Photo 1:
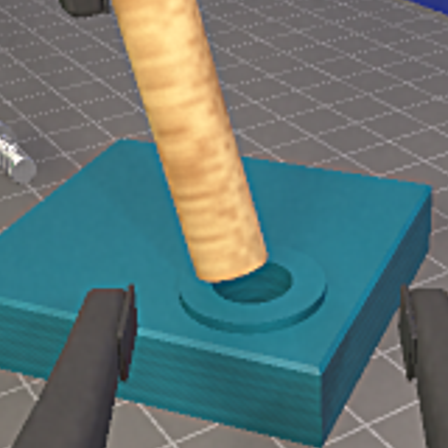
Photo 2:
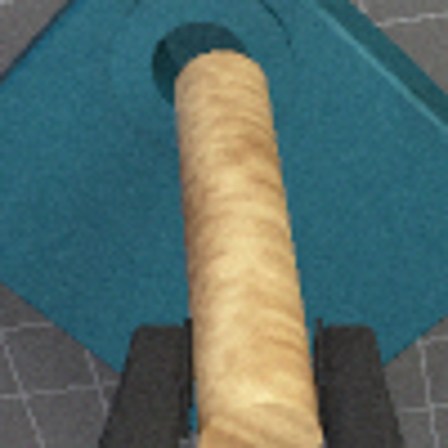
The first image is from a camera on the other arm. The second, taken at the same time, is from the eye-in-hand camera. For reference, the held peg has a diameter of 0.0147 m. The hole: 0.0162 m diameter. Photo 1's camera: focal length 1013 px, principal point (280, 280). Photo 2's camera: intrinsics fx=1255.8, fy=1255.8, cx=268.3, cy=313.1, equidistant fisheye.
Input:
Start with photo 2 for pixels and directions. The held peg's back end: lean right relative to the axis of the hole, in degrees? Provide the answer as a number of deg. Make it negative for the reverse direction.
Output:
11
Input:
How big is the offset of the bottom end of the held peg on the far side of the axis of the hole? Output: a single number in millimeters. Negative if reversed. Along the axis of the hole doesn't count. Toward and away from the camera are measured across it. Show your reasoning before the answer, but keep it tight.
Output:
Photo 2: tip at (220, 89), hole at (201, 69)
Photo 1: tip at (231, 264), hole at (252, 281)
Let g be the gap along the axis, d the offset away from photo 2's camera, and s the offset to the right in photo 2
s ≈ 3.8 mm
In photo 2 it looks 2.3 mm out along the axis: 0.38 g + 0.92 d - 0.02 s = 2.3
In photo 1 it looks 3.5 mm out along the axis: 0.84 g + 0.54 d - 0.04 s = 3.5
Solving: g = 3.7 mm, d = 1.1 mm
=> 1.1
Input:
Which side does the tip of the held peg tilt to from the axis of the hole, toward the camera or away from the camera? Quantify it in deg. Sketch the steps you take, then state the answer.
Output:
Tip at (220, 89)
50 mm back along its center line: (246, 318)
If it were straight, that would be at (186, 245)
The difference has a component of 65.1 px away from the camera
At about 6.78 px/mm, that's 65.1 / 6.78 = 9.6 mm
Its back end leans asin(9.6 / 50) = 11° that way, so its tip points toward the camera
=> Toward, 11 degrees
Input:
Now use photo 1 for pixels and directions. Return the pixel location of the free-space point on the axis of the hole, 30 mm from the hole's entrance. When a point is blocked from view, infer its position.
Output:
(245, 144)
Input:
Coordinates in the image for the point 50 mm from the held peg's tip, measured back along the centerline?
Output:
(158, 15)
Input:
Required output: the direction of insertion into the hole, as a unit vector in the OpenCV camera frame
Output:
[0.03, 0.84, 0.54]
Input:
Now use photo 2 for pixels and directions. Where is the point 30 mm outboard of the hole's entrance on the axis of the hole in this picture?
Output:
(179, 148)
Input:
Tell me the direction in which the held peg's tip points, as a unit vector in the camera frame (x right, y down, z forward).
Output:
[-0.09, -0.72, 0.69]
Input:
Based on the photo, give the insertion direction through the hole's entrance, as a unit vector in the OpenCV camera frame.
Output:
[0.05, -0.54, 0.84]
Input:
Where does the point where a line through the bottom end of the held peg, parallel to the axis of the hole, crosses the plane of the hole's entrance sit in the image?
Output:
(222, 80)
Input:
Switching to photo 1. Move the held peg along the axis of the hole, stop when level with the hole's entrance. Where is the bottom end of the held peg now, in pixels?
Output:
(232, 280)
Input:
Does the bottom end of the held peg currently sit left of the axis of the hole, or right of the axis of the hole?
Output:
Left
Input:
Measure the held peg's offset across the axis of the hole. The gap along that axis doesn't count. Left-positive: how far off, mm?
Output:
3.9 mm
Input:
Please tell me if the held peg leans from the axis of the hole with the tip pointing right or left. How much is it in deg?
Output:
Right, 12 degrees
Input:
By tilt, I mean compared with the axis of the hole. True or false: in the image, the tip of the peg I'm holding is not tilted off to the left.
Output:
True
